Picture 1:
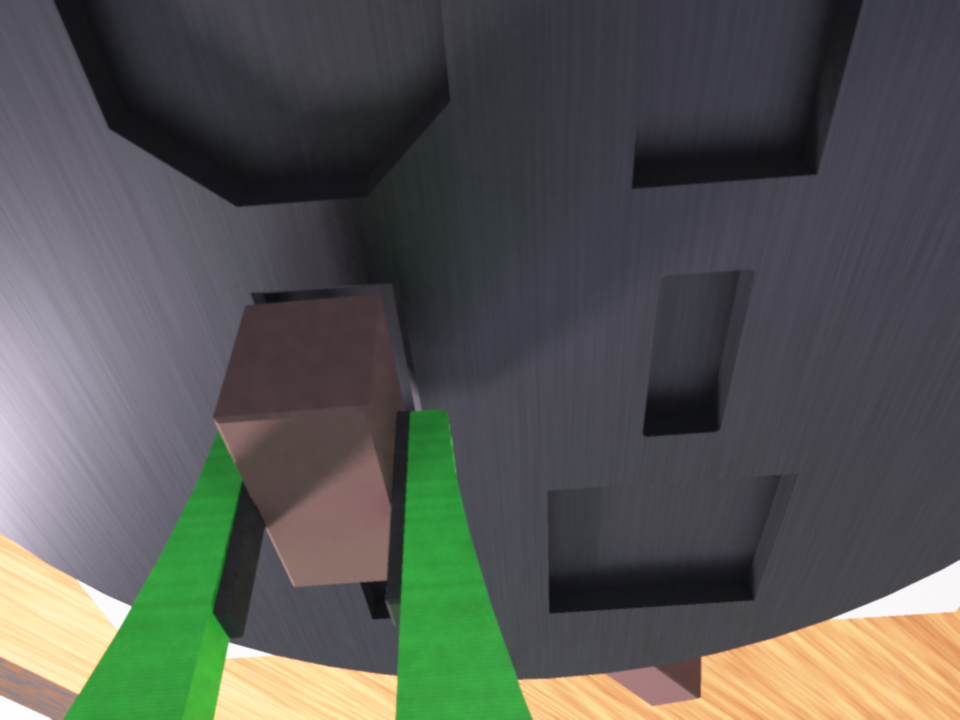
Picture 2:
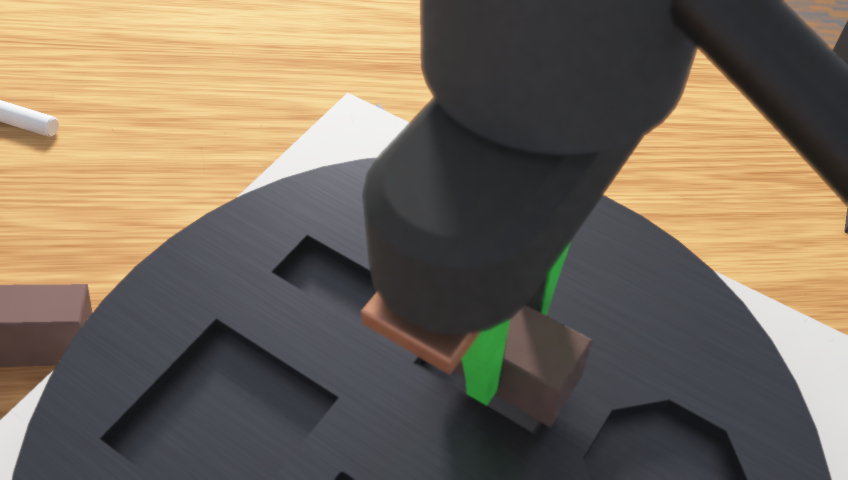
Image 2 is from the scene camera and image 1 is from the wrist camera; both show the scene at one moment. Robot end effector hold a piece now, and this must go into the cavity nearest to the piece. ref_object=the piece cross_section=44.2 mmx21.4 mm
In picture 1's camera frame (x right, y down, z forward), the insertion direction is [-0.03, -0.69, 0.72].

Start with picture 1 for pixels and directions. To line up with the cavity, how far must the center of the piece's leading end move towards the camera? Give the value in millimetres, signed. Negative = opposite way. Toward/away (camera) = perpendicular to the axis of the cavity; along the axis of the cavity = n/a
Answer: -5

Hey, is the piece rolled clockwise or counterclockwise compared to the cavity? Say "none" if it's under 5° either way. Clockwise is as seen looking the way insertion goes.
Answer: none

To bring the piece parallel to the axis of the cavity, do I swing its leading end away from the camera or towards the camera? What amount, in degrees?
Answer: 0°
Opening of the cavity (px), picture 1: (350, 386)
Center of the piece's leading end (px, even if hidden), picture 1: (341, 393)
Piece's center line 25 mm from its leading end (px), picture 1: (325, 510)
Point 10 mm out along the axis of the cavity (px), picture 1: (345, 425)
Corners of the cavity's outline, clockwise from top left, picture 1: (261, 298), (391, 289), (422, 457), (317, 464)
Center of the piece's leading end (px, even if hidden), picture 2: (507, 369)
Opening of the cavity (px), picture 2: (491, 371)
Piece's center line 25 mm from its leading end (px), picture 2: (513, 330)
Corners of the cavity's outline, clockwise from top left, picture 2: (453, 316), (565, 380), (532, 430), (418, 362)
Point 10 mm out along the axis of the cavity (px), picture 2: (493, 356)
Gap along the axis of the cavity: 7 mm
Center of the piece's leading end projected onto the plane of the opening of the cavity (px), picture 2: (505, 379)
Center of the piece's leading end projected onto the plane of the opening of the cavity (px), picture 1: (345, 364)
